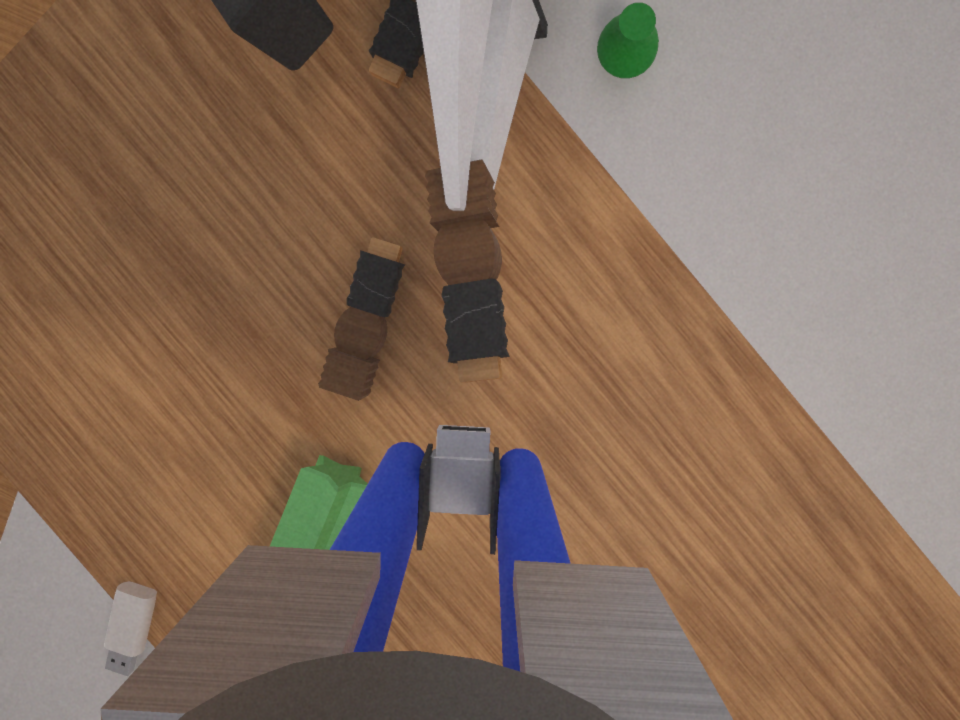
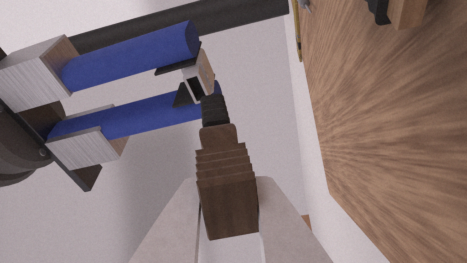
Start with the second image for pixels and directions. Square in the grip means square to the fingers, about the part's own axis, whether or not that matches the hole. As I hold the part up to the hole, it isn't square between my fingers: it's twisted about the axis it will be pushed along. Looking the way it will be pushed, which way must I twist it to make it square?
Clockwise
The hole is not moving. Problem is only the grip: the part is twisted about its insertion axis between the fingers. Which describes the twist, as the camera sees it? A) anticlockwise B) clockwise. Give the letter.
A
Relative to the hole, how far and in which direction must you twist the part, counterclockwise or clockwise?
Twist it 13° counterclockwise.
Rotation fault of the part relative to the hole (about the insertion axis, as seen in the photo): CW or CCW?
CW
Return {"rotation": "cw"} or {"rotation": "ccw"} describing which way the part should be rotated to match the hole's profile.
{"rotation": "ccw"}
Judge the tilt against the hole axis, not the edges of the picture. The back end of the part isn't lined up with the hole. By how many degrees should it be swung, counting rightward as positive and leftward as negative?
-4°
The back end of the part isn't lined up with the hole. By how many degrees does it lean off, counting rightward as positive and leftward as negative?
+4°
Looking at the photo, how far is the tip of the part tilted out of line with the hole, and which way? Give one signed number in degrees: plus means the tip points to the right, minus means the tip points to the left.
-4°
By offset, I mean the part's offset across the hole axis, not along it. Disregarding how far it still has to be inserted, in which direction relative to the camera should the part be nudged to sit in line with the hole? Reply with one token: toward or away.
toward
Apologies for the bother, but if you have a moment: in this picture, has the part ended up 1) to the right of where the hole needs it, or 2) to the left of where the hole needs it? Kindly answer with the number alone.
1
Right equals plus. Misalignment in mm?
8.3 mm
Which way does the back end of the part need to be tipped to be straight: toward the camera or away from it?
The back end needs to be tipped away from the camera.
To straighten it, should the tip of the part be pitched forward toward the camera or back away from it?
The tip should be pitched forward toward the camera.
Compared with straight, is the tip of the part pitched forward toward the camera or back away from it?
The tip is pitched back away from the camera.
